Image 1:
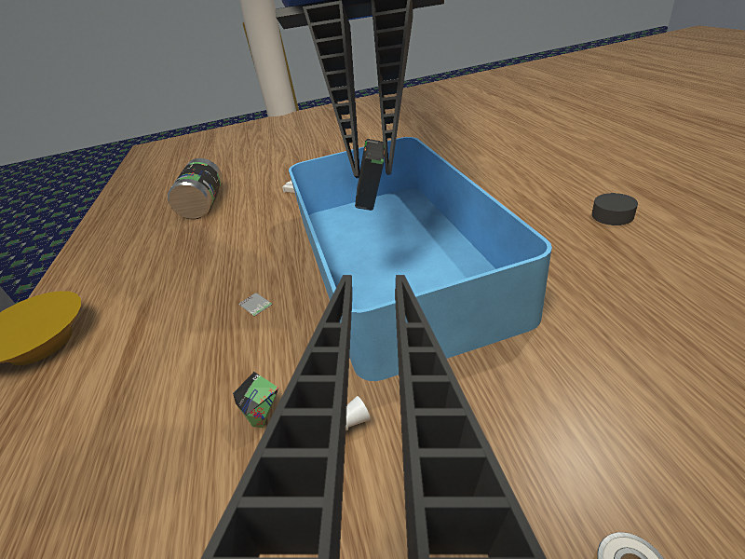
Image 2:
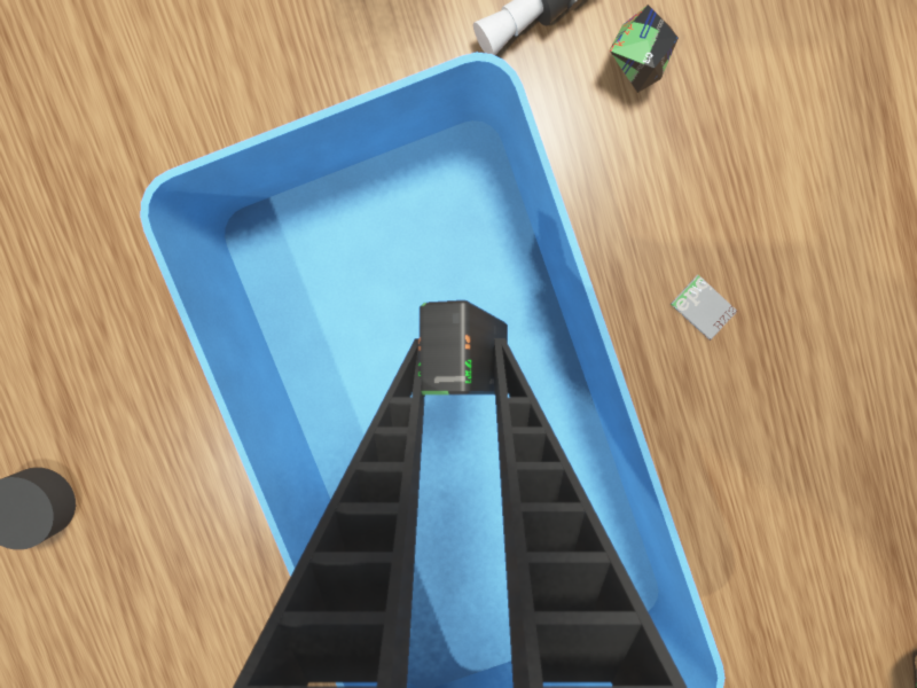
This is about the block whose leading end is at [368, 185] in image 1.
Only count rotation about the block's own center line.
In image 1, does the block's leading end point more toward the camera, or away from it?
Toward
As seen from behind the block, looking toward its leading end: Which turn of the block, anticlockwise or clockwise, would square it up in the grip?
Clockwise
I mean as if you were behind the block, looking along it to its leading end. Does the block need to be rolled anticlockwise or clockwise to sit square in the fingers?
Clockwise
